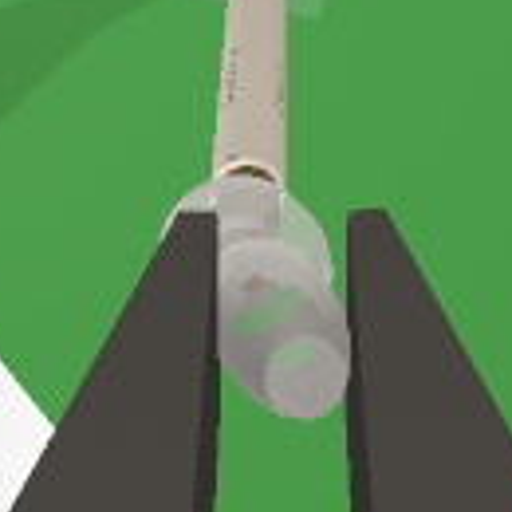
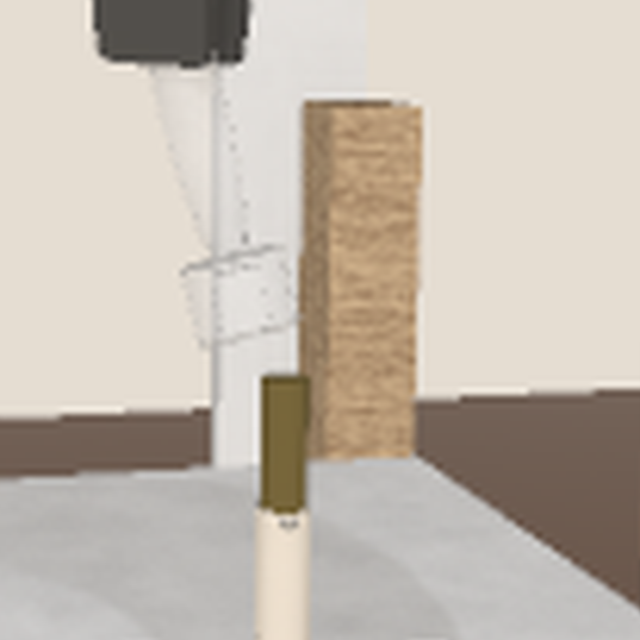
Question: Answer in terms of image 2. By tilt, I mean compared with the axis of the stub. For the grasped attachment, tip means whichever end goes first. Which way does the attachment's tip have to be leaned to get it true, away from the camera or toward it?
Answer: Away
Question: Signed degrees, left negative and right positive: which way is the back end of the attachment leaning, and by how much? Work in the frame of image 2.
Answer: -15°
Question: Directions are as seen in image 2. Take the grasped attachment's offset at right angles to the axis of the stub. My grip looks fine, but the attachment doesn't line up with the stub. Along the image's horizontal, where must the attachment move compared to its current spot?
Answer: To the right of it.
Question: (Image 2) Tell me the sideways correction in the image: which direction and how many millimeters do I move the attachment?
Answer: Right, 5.3 mm
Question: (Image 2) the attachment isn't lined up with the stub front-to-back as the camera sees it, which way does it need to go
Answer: forward, toward the camera
